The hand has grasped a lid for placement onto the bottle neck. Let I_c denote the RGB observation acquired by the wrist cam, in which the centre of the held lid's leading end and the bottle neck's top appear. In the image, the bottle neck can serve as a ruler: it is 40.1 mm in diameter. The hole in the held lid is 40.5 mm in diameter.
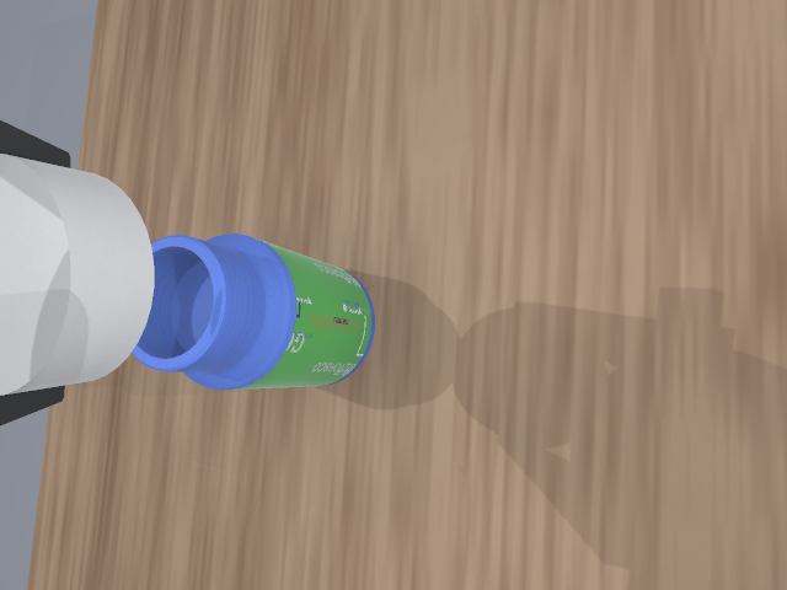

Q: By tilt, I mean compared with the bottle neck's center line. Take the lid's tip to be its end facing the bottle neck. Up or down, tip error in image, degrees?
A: Up 7°

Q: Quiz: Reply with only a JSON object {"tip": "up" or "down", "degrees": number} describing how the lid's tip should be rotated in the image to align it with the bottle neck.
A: {"tip": "down", "degrees": 7}

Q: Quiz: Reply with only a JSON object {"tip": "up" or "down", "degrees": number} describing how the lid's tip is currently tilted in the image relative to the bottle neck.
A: {"tip": "up", "degrees": 7}

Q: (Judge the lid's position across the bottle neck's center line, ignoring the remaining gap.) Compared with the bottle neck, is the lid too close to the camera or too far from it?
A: Too close

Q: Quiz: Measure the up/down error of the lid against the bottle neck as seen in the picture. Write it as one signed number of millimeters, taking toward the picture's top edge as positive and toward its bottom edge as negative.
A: +2.4 mm
